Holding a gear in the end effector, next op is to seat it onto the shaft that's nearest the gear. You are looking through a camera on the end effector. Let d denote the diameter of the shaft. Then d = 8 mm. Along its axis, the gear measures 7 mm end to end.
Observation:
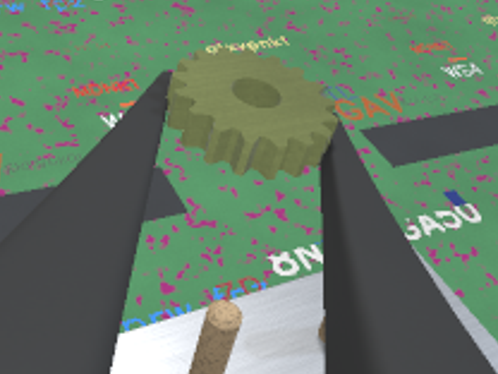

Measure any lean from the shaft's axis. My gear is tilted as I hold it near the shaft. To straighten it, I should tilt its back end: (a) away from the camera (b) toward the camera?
b
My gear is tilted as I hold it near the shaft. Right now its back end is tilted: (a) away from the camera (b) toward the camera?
a
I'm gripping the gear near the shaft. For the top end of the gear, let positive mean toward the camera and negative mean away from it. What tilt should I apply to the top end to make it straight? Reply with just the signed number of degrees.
2.4
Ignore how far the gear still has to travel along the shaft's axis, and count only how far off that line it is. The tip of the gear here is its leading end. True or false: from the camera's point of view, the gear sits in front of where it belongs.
False
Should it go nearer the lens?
Yes
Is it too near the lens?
No
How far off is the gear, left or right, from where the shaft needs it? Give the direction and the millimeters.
6.6 mm left
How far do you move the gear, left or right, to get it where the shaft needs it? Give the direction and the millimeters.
6.6 mm right
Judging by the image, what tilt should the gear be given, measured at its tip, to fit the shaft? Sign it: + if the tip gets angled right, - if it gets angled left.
2.2°
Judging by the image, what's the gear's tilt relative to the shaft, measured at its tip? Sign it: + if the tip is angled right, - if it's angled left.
-2.2°
